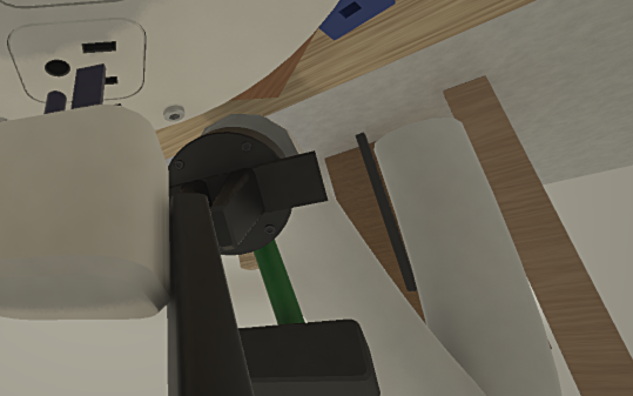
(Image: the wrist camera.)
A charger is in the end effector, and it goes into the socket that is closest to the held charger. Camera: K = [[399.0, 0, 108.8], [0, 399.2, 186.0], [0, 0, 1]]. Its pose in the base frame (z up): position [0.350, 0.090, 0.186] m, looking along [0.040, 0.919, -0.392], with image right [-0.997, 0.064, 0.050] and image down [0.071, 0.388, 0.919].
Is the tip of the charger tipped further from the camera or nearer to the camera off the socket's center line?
further
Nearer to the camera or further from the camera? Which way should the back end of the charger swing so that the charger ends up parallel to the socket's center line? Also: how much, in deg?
further, 7.3 degrees
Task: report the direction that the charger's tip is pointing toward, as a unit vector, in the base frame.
[-0.10, 0.14, -0.99]
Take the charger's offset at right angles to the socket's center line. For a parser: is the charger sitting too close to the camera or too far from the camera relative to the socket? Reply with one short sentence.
It is too close to the camera.
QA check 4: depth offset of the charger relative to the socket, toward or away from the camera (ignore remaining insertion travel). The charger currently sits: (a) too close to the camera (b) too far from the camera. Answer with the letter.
a
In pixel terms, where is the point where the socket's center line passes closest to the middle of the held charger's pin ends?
(81, 101)
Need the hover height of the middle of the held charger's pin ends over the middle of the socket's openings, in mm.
10.5 mm
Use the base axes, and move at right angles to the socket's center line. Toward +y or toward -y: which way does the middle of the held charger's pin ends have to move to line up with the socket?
+y
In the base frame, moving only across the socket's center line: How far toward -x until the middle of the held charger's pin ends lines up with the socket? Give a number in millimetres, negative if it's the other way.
-0.1
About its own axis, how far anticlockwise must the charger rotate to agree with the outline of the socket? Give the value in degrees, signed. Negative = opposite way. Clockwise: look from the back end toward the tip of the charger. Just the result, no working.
-15.2
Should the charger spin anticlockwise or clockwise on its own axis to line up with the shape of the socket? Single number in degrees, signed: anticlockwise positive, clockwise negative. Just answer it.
-15.2
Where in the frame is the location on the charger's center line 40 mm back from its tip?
(58, 253)
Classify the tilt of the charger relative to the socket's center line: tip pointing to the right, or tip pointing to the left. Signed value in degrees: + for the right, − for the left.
6.7
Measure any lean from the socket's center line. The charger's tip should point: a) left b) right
a
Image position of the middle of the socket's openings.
(80, 66)
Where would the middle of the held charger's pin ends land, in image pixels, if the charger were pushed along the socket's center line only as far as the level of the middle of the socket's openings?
(79, 56)
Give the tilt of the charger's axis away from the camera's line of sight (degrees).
46.6 degrees
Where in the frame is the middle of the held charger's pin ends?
(80, 91)
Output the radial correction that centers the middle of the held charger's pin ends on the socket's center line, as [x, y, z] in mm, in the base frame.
[0.1, 3.8, 0.0]
